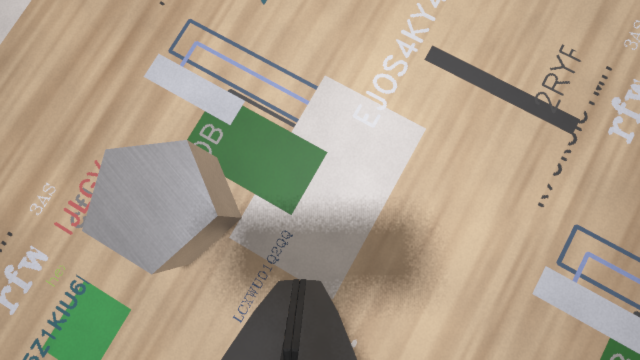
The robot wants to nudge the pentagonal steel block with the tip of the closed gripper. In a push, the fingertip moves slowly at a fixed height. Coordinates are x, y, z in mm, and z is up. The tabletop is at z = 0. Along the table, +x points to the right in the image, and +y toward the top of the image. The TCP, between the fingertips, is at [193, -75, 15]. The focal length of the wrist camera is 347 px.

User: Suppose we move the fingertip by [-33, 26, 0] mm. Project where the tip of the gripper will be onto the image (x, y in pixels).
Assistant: [199, 205]

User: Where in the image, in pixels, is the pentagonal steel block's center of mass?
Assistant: [170, 203]

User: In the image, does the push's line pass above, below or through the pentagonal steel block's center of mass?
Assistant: Above it

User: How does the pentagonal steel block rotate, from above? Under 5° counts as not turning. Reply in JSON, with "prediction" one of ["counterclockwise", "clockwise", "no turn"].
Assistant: {"prediction": "counterclockwise"}
